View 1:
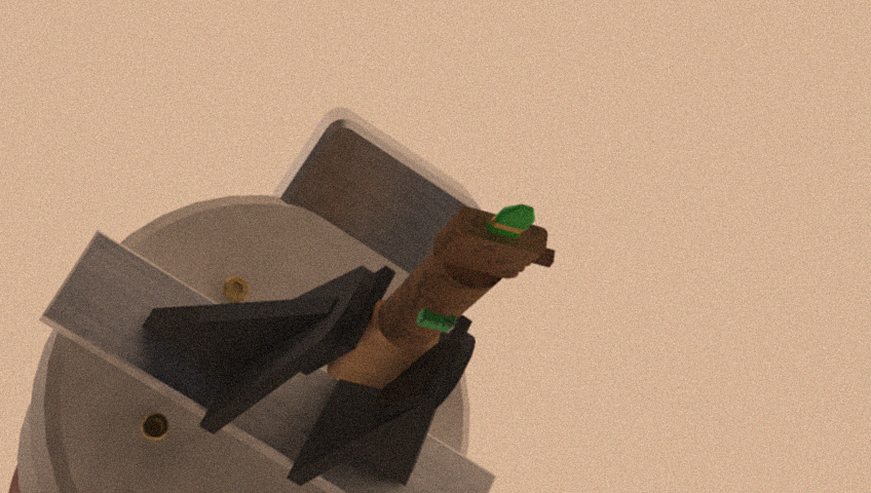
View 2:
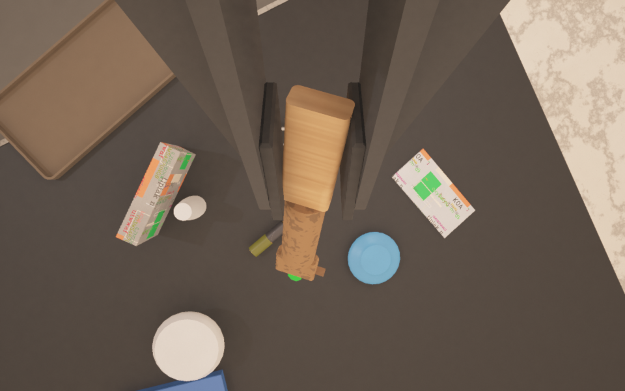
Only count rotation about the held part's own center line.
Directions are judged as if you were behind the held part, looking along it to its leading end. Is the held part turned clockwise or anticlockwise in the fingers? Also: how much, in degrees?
clockwise, 16.7°

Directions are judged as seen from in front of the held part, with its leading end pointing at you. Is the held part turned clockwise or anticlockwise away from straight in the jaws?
anticlockwise

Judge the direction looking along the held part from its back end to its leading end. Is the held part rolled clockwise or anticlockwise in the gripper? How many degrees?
clockwise, 16.7°

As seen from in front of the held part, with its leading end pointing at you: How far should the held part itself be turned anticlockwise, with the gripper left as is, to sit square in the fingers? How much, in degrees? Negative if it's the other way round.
-16.7
